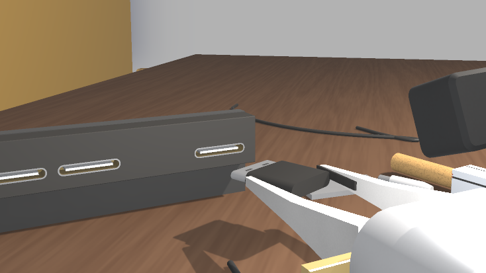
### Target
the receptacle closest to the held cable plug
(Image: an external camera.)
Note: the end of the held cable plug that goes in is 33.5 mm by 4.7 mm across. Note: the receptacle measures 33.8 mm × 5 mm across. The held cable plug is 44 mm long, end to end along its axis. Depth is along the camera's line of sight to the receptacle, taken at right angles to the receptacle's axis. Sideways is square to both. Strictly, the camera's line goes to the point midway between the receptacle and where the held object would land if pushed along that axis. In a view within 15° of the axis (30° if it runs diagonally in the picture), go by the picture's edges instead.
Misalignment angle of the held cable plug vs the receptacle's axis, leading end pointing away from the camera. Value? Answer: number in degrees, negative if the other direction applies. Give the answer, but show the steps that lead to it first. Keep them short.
If it were straight, the held cable plug would be seen about 31° from end-on
It's seen about 51° from end-on
Its back end leans 51 - 31 = 20° further from the camera, so its leading end points nearer to the camera
=> -20

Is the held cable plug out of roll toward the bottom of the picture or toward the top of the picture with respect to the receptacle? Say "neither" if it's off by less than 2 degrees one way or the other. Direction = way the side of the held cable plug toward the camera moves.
neither

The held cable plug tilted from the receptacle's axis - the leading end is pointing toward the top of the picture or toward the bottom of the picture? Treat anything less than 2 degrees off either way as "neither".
Down
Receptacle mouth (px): [220, 150]
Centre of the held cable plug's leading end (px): [250, 169]
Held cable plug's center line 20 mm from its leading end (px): [276, 175]
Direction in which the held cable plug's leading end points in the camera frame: [-0.80, -0.12, 0.59]
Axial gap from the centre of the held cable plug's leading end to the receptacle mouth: 47.6 mm
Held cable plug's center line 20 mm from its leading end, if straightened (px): [266, 177]
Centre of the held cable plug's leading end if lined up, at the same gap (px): [252, 168]
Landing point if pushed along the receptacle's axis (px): [217, 151]
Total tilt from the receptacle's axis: 22 degrees
